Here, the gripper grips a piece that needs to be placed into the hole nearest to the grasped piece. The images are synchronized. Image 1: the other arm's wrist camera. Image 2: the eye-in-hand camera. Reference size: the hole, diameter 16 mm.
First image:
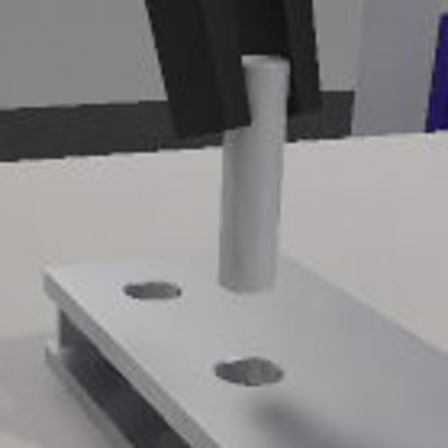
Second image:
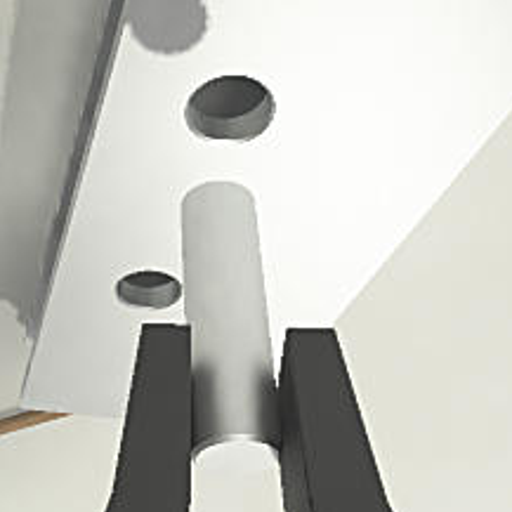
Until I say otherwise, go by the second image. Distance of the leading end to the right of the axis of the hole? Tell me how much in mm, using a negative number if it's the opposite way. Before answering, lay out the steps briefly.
Leading end at (217, 203), hole at (230, 111)
Gap along the axis ≈ 22.0 mm
Pushed straight in, it lands at (211, 115)
Its miss has a component of 19.2 px to the left
Scale that way ≈ 5.31 px/mm
Offset = 19.2 / 5.31 = 3.6 mm
=> -3.6

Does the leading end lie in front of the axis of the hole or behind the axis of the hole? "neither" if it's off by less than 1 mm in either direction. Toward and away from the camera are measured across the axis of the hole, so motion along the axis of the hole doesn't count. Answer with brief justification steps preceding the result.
The second image: leading end at (217, 203), hole at (230, 111)
The first image: leading end at (246, 285), hole at (248, 370)
Let g be the gap along the axis, d the offset away from the second image's camera, and s the offset to the right in the second image
s ≈ -3.6 mm
In the second image it looks 15.1 mm out along the axis: 0.67 g + 0.74 d + 0.01 s = 15.1
In the first image it looks 19.0 mm out along the axis: 0.92 g - 0.25 d + 0.31 s = 19.0
Solving: g = 22.0 mm, d = 0.5 mm
=> neither
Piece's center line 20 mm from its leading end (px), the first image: (251, 197)
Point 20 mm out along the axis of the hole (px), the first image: (254, 290)
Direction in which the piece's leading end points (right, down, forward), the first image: [0.00, 0.89, 0.46]
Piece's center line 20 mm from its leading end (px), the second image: (224, 296)
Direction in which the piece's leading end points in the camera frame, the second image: [-0.02, -0.84, 0.55]
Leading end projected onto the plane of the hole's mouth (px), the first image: (240, 375)
